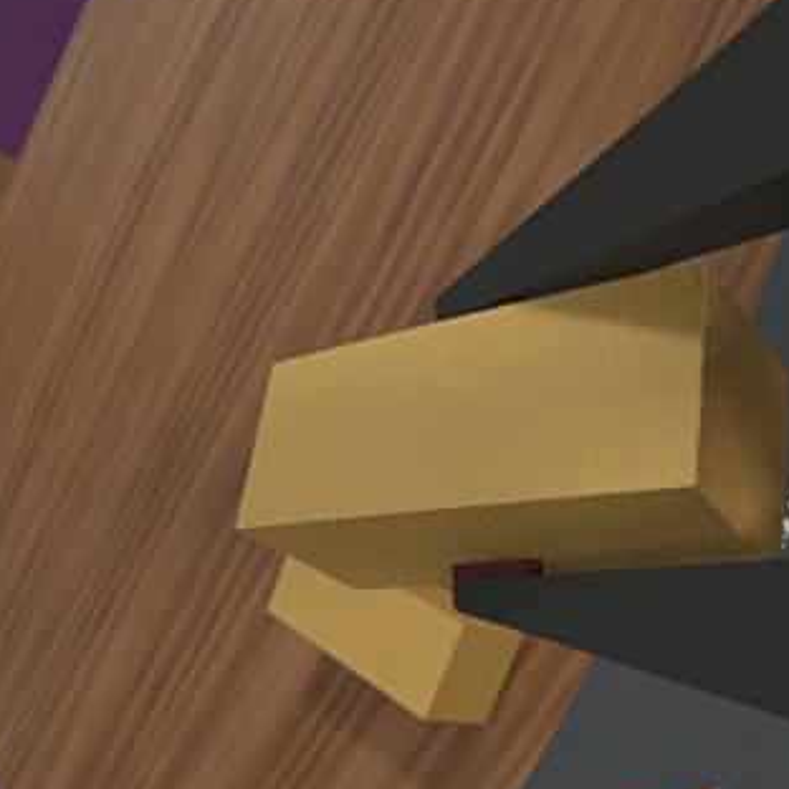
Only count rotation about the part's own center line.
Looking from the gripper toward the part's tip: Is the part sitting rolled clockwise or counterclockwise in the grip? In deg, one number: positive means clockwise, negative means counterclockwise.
+20
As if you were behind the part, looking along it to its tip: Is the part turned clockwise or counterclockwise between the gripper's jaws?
Clockwise
